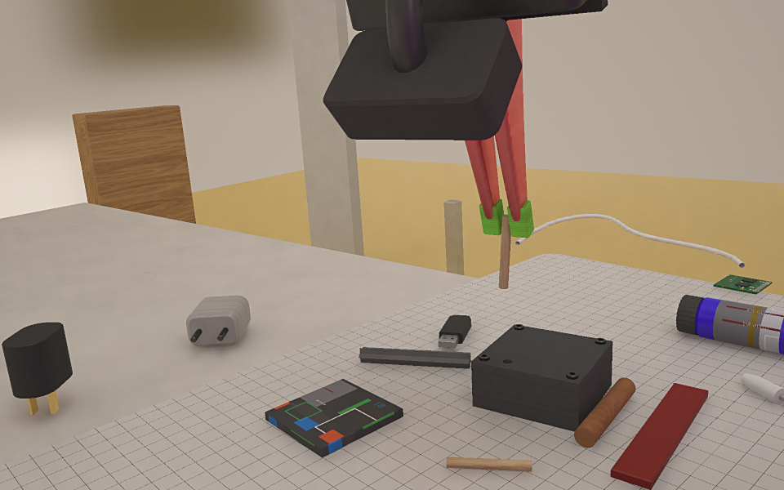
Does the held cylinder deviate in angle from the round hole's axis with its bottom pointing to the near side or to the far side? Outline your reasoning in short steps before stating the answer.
Bottom at (503, 287)
30 mm back along its center line: (506, 235)
If it were straight, that would be at (502, 233)
The difference has a component of 1.4 px to the near side
At about 0.48 px/mm, that's 1.4 / 0.48 = 2.9 mm
Its tail end leans asin(2.9 / 30) = 6° that way, so its bottom points to the far side
Final answer: Far side

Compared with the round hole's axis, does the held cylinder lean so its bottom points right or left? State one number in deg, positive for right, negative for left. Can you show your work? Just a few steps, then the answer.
Bottom at (503, 287)
30 mm back along its center line: (506, 235)
If it were straight, that would be at (502, 233)
The difference has a component of 3.7 px right
At about 1.93 px/mm, that's 3.7 / 1.93 = 1.9 mm
Its tail end leans asin(1.9 / 30) = 4° that way, so its bottom points left
Final answer: -4

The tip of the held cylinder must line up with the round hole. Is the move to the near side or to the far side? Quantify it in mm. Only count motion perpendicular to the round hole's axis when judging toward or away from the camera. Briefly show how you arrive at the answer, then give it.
Bottom at (503, 287), round hole at (507, 361)
Gap along the axis ≈ 43.2 mm
Pushed straight in, it lands at (504, 361)
Its miss has a component of 0.5 px to the far side
Scale that way ≈ 0.78 px/mm
Offset = 0.5 / 0.78 = 0.6 mm
Final answer: Near side, 0.6 mm

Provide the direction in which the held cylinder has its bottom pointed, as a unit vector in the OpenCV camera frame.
[0.01, 0.93, 0.36]
